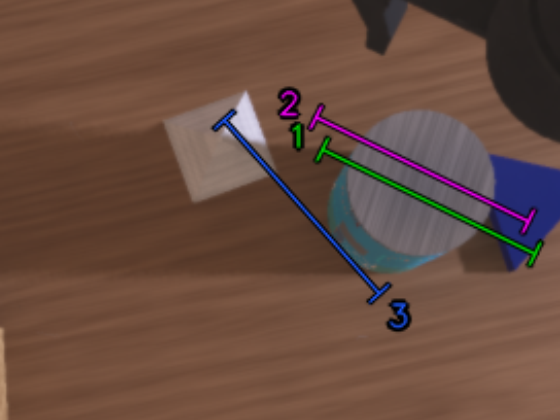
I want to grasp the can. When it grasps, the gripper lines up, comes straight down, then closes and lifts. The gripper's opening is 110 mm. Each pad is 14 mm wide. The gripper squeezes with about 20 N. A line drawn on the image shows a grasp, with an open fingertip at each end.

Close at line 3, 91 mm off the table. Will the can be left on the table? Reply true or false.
true
